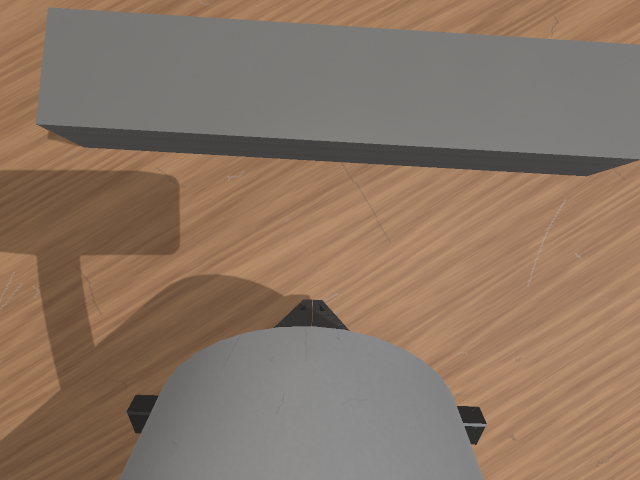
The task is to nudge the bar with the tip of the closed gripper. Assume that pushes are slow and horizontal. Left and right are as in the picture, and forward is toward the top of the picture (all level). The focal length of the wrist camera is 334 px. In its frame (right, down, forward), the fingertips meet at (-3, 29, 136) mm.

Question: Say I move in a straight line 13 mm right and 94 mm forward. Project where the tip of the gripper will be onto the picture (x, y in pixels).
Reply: (344, 88)

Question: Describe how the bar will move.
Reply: It slides along with almost no turn.

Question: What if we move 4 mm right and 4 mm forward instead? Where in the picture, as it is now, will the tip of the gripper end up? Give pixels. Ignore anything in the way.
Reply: (322, 302)

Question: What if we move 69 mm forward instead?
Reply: (312, 145)
